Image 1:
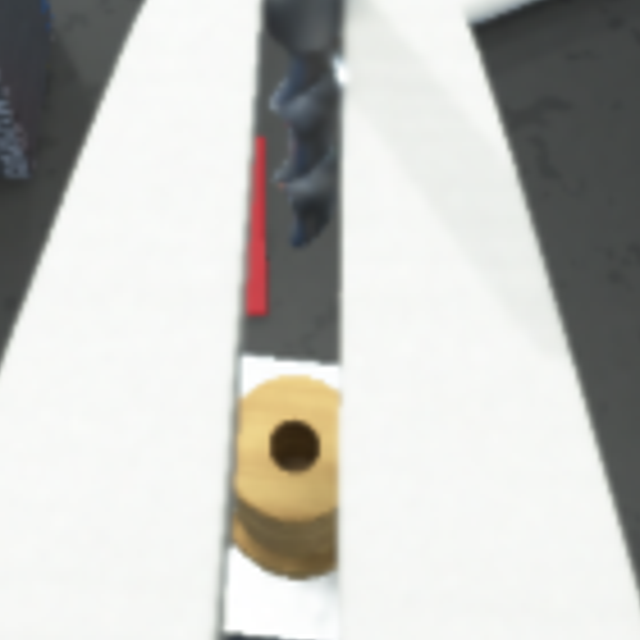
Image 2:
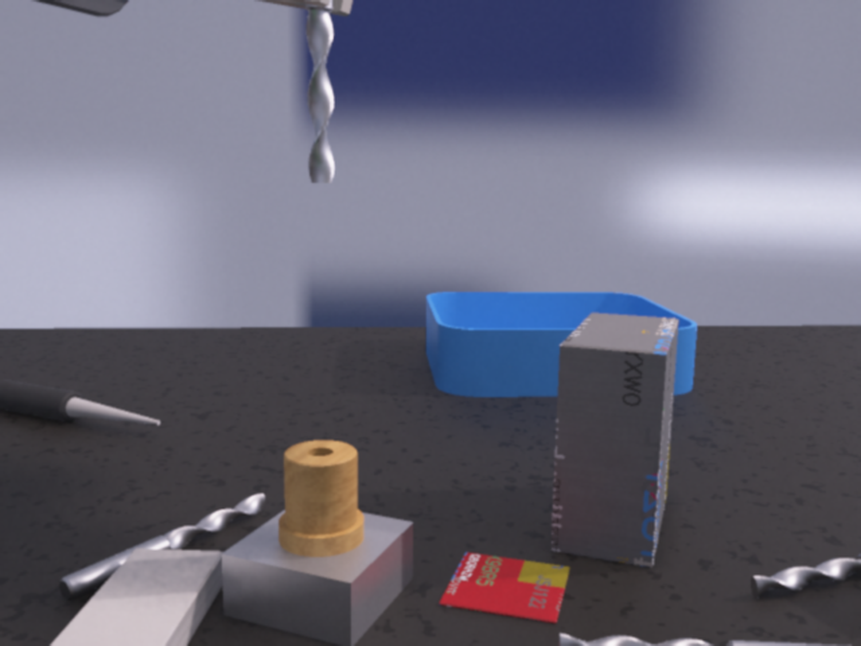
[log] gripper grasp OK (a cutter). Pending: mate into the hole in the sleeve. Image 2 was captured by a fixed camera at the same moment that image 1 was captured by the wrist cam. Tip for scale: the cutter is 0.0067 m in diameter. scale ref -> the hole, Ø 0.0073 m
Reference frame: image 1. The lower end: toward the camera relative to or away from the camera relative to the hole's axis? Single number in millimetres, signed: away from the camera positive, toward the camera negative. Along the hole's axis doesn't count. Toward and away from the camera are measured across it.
2.3
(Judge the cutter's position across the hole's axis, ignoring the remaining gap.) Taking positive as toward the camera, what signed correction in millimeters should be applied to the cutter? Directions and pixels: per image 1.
+2.3 mm
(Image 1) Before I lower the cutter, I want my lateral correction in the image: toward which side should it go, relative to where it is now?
The left.
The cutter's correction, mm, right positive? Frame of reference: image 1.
-2.3 mm
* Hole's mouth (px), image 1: (294, 446)
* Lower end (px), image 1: (307, 220)
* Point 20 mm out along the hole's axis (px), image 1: (292, 402)
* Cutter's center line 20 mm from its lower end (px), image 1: (306, 136)
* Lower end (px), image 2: (321, 182)
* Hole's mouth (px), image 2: (320, 451)
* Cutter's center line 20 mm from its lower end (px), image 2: (320, 103)
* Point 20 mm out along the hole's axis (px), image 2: (319, 383)
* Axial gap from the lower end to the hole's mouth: 74.6 mm
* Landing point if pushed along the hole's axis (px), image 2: (324, 455)
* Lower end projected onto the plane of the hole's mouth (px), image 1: (310, 429)
